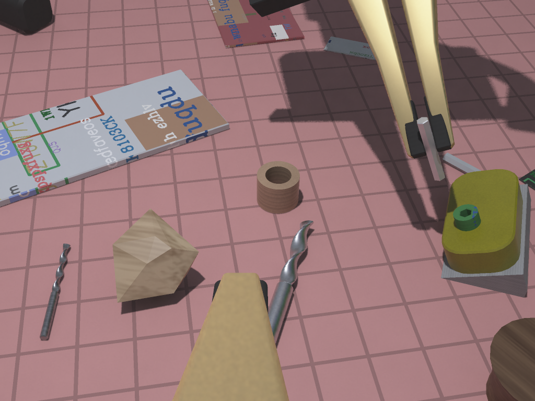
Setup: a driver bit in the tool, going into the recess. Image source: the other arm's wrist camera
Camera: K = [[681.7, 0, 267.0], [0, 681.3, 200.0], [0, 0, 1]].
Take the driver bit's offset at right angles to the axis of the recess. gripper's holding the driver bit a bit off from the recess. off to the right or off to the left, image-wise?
to the left
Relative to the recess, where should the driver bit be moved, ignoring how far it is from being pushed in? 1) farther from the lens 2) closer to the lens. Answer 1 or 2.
2
